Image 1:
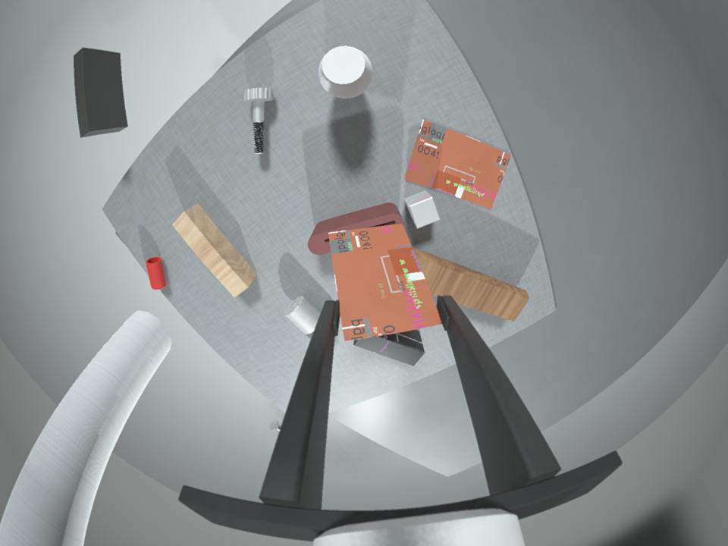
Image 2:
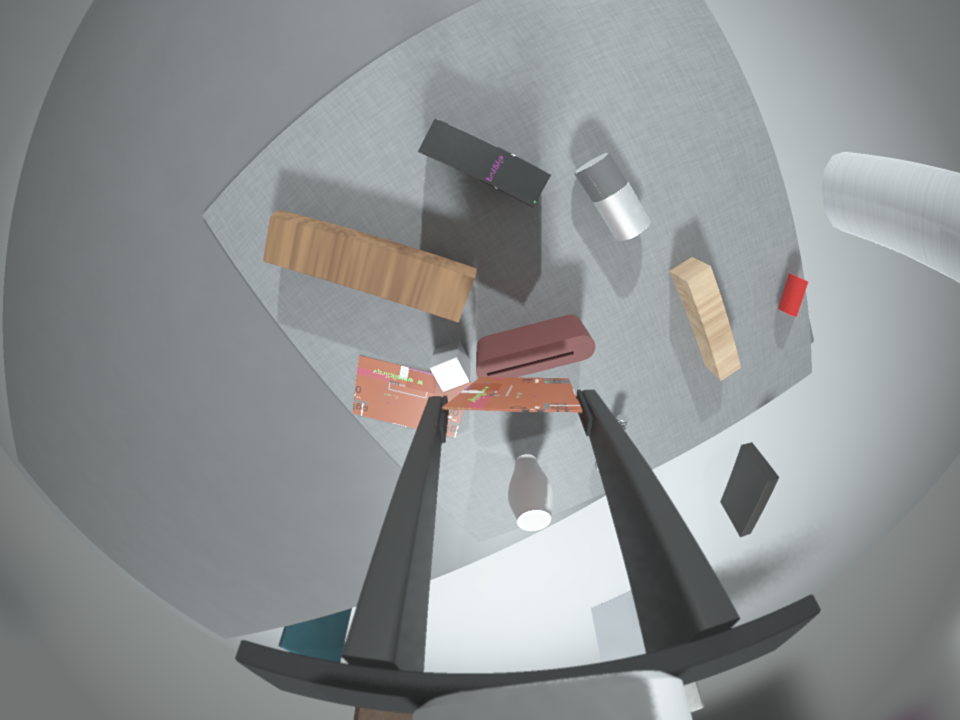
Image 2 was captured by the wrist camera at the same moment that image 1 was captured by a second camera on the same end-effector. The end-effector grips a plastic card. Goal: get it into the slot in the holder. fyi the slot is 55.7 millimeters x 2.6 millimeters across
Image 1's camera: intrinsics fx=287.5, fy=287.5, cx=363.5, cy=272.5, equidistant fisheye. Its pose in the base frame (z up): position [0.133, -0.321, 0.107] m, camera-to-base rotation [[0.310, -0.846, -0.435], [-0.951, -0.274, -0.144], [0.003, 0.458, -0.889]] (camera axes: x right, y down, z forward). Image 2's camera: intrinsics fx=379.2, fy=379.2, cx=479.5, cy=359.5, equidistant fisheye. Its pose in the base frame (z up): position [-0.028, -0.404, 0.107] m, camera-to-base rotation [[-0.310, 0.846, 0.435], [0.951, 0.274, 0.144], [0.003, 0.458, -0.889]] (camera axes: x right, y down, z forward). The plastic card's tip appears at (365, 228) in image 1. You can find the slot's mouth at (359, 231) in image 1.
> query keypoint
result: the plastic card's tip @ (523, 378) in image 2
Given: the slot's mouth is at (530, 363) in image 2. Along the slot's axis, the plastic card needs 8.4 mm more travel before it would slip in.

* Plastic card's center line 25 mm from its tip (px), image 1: (372, 252)
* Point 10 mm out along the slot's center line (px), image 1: (359, 236)
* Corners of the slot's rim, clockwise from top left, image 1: (324, 239), (394, 220), (395, 223), (325, 242)
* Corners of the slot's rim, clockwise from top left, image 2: (486, 373), (573, 350), (574, 354), (487, 376)
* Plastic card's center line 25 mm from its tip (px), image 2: (521, 384)
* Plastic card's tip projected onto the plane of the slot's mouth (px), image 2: (522, 371)
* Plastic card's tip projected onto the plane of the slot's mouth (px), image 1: (365, 224)

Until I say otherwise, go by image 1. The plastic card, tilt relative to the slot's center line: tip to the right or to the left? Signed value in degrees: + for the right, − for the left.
-10.1

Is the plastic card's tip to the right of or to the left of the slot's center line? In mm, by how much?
5 mm right

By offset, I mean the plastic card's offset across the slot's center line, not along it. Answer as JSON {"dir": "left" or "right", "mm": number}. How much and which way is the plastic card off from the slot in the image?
{"dir": "right", "mm": 5}

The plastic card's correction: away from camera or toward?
Away from the camera.

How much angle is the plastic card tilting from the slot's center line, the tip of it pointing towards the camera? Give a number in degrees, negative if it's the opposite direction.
21.7

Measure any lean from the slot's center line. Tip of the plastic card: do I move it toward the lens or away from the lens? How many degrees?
Away from the lens, 21.7°

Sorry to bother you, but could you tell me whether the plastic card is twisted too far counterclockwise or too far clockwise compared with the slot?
Clockwise

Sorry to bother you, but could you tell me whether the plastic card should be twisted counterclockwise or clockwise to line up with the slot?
Counterclockwise

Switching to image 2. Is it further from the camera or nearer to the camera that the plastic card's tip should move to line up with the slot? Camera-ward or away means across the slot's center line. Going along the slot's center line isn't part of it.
Nearer

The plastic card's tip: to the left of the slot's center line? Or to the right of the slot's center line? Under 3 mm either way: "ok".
Left
